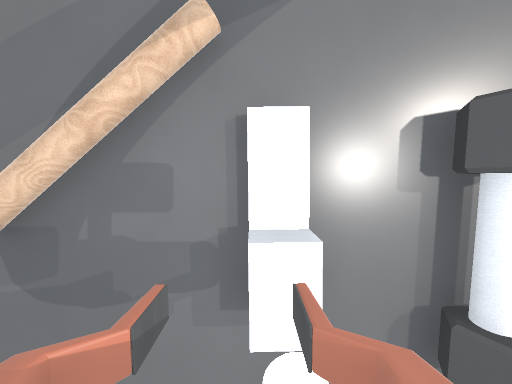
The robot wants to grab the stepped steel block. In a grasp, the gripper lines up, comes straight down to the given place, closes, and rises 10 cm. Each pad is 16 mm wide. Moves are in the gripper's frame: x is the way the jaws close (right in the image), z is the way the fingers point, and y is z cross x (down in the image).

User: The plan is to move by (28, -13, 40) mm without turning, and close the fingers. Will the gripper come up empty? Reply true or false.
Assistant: false

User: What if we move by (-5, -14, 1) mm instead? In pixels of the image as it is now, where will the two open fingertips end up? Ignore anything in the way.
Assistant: (156, 271) and (281, 270)

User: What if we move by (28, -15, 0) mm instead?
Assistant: (231, 268) and (356, 267)

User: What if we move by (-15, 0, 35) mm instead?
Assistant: (166, 269) and (258, 268)

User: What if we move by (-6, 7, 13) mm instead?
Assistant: (166, 299) and (276, 298)

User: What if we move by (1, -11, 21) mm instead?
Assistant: (184, 259) and (288, 258)

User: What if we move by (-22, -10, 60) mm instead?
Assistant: (169, 241) and (247, 240)
